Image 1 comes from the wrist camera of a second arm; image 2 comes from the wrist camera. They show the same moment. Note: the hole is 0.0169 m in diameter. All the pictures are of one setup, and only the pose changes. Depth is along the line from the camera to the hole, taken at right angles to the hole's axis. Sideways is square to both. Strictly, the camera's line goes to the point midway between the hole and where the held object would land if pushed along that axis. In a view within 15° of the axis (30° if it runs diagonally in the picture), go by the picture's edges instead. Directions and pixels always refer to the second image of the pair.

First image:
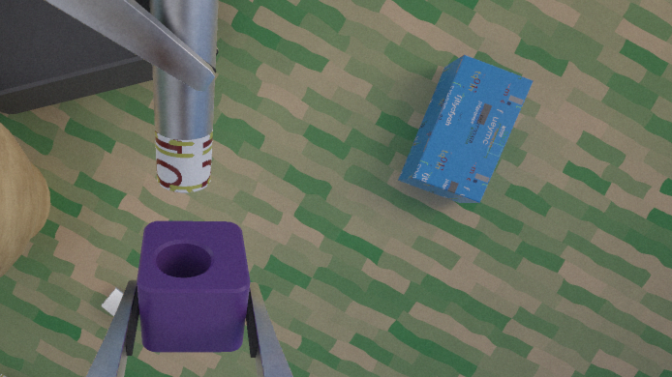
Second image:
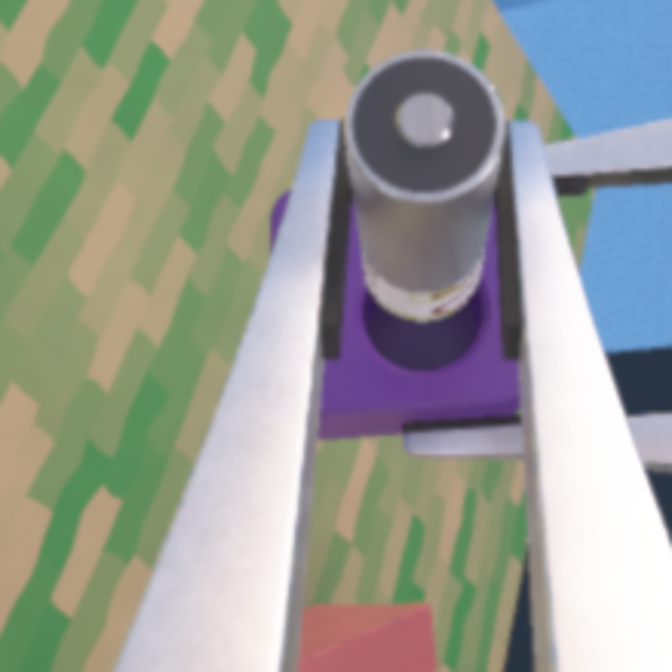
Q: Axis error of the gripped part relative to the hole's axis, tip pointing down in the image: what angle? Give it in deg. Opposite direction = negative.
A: 0
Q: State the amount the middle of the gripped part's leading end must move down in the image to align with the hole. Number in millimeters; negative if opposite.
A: 0.0
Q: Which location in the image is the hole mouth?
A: (422, 309)
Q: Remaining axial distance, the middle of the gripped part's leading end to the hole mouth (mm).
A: 26.3 mm

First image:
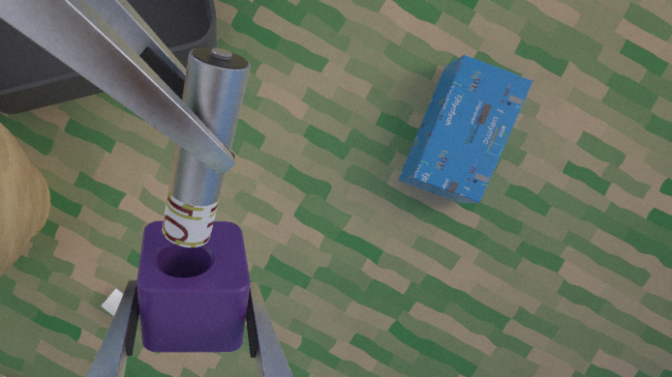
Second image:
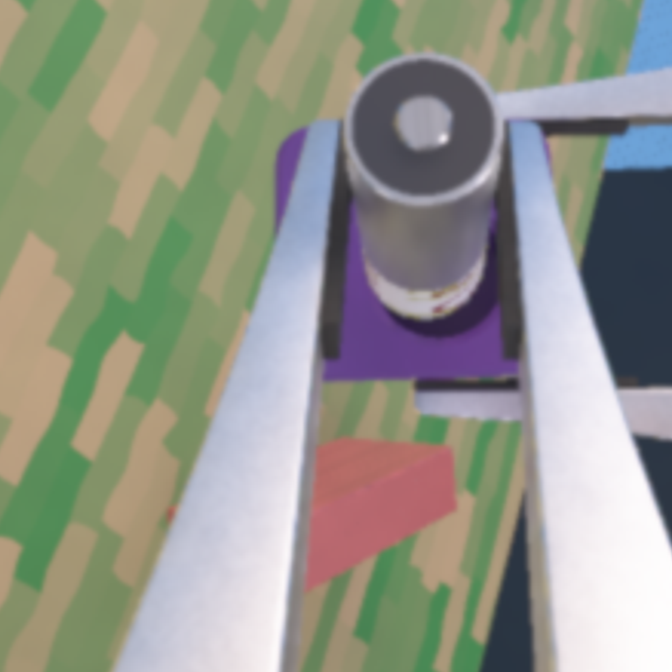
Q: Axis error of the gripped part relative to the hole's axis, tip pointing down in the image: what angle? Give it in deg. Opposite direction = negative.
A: 9
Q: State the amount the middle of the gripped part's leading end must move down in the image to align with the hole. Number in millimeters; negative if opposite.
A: 0.7
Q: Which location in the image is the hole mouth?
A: (438, 270)
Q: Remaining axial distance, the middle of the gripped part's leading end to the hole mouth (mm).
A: 7.8 mm

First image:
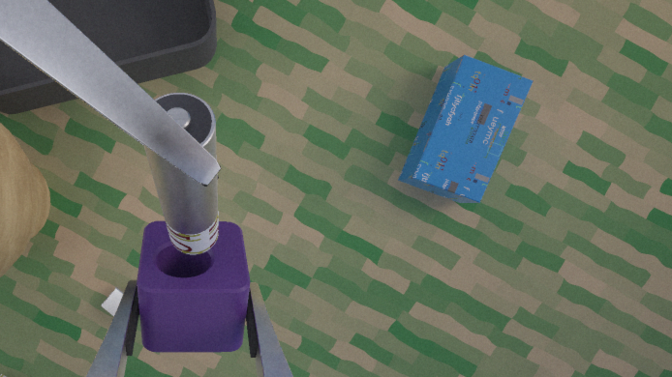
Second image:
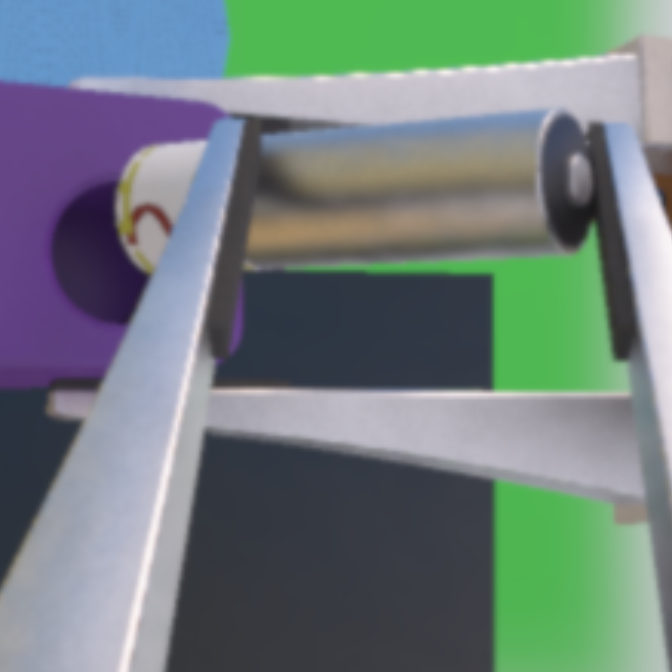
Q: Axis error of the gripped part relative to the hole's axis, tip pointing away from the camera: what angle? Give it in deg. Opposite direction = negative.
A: -26
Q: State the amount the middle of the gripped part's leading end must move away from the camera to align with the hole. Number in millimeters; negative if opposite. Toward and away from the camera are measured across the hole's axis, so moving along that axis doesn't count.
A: -1.7
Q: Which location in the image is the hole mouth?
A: (125, 250)
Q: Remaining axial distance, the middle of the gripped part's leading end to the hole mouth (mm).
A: 9.6 mm

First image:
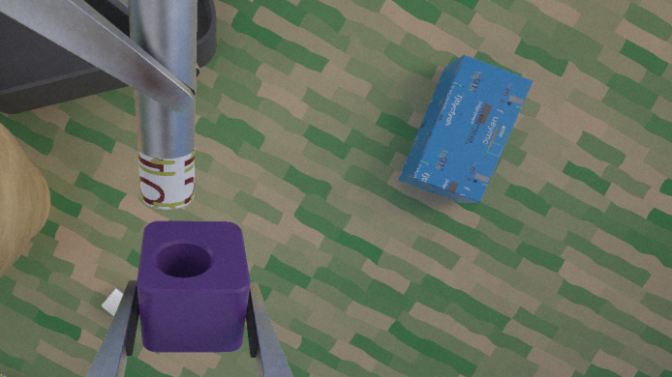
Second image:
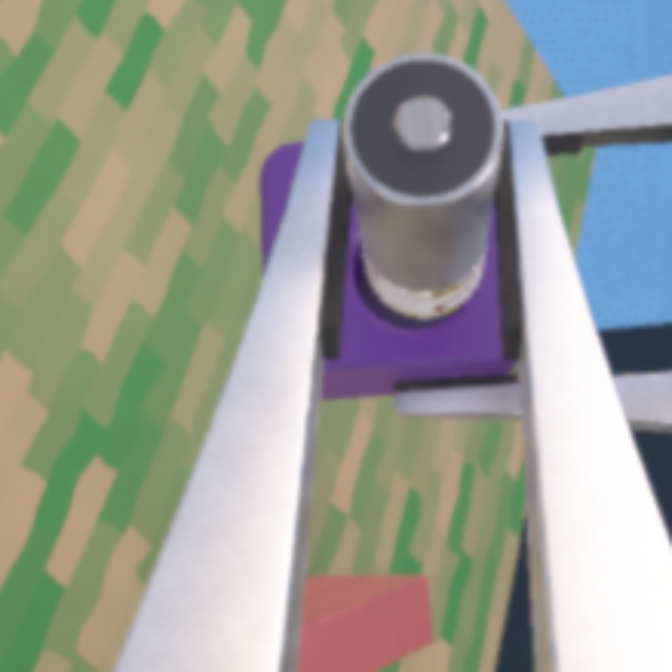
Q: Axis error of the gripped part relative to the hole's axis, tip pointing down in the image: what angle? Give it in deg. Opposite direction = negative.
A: 0
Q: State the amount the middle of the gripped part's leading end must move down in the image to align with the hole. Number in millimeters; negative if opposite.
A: -4.2
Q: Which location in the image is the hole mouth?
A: (414, 266)
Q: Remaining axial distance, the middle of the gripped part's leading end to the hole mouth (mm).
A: 21.9 mm

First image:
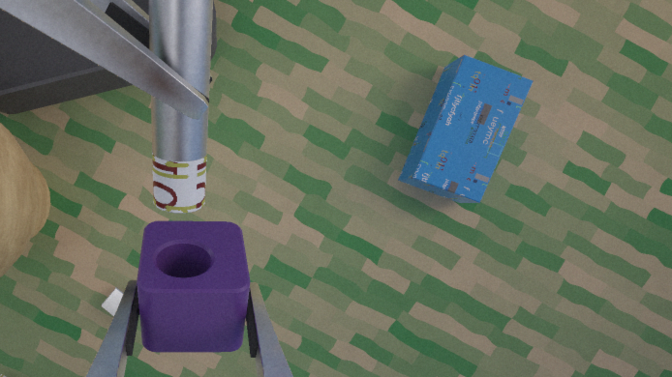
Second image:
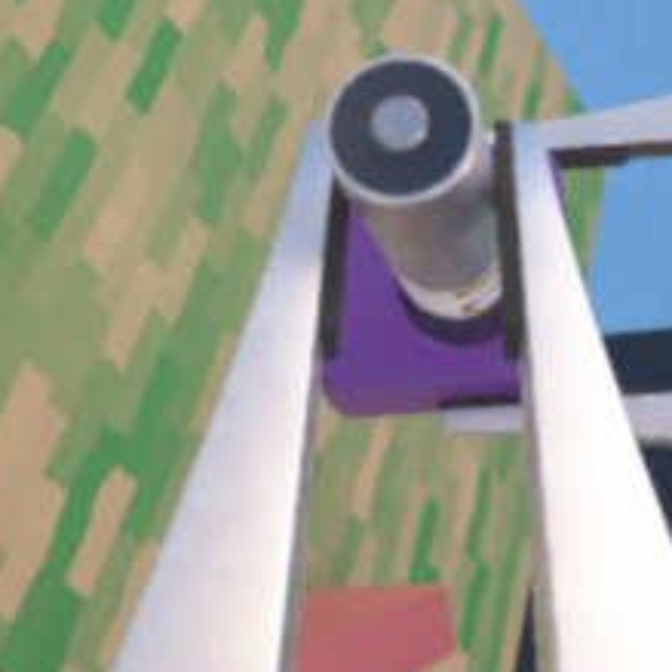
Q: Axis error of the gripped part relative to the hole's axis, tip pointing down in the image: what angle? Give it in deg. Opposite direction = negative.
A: 0
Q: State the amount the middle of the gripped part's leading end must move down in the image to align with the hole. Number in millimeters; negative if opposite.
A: -1.4
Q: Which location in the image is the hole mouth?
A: (461, 282)
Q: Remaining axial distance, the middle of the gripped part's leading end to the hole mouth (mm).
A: 18.5 mm

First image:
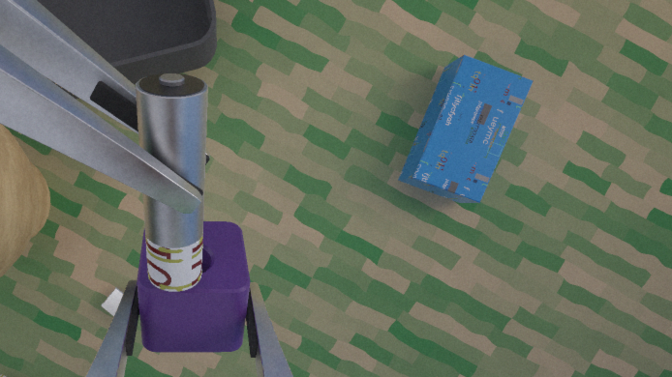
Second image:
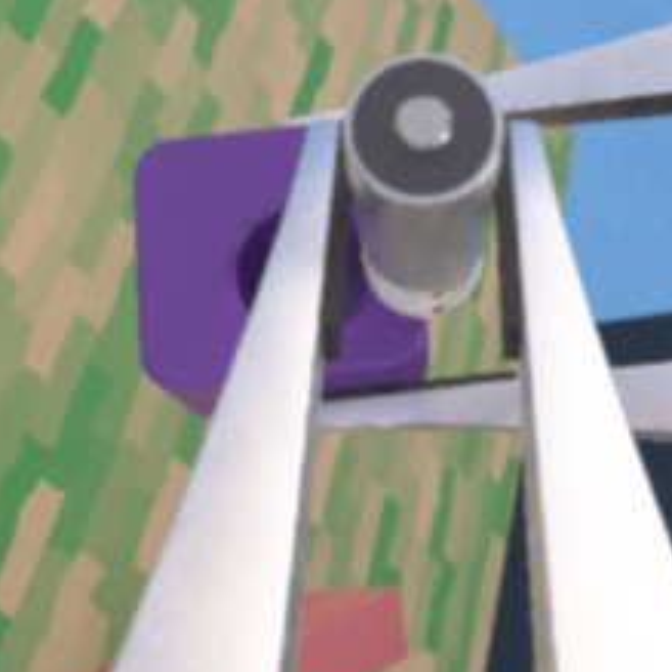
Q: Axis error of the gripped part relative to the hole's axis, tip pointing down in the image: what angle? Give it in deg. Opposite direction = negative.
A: 0
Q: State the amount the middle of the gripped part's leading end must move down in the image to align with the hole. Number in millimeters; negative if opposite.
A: -0.4
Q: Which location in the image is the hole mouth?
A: (302, 268)
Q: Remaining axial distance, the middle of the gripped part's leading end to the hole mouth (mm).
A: 6.3 mm
